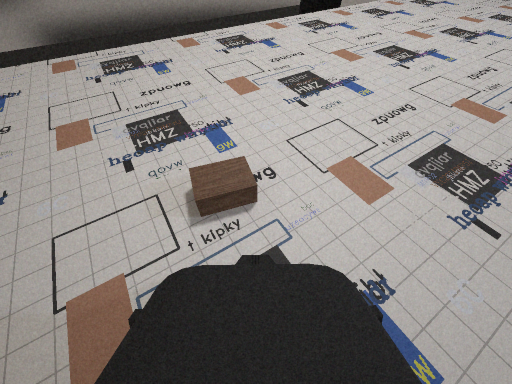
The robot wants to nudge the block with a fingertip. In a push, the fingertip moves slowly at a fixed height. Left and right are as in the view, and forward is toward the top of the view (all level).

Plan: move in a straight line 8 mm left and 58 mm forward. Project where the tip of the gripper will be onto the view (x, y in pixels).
(245, 186)

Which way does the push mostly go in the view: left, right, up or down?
up

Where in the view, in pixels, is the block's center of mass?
(223, 185)

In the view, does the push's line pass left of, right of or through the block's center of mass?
Right of it

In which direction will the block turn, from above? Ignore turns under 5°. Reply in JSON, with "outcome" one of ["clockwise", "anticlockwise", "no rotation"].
{"outcome": "anticlockwise"}
